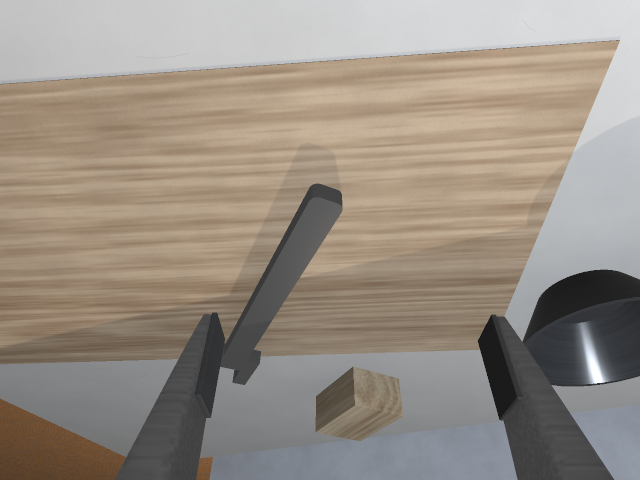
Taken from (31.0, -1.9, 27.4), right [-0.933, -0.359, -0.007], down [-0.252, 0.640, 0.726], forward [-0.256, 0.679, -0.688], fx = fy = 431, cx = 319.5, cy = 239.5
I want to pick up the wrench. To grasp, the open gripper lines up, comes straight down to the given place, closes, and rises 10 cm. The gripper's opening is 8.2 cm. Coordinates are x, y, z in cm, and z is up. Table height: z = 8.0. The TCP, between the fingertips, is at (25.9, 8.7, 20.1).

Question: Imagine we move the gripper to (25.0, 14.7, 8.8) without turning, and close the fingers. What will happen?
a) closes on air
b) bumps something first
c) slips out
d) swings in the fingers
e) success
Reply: d
